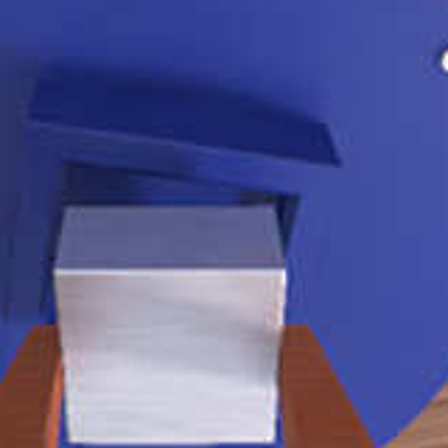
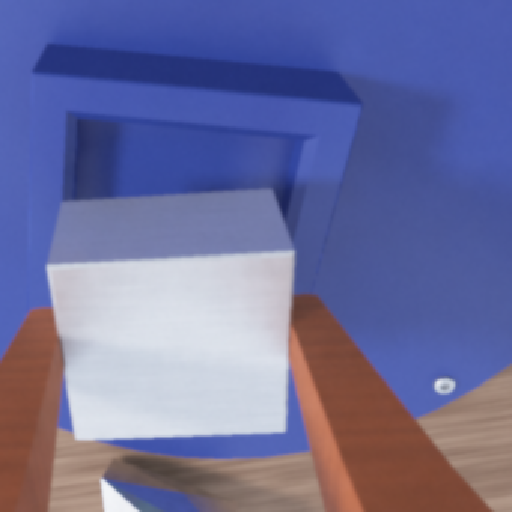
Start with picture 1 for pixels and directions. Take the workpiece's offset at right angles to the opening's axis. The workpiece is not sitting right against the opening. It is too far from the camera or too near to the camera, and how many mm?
Too near to the camera, by 4.3 mm.

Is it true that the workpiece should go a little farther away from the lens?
Yes

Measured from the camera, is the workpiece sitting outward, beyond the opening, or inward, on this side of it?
Inward

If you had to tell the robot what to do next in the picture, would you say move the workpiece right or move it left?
I'd say move it left.

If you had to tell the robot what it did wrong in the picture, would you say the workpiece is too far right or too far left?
I'd say it's too far right.

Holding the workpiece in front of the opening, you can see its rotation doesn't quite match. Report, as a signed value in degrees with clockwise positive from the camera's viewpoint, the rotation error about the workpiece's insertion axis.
-10 degrees
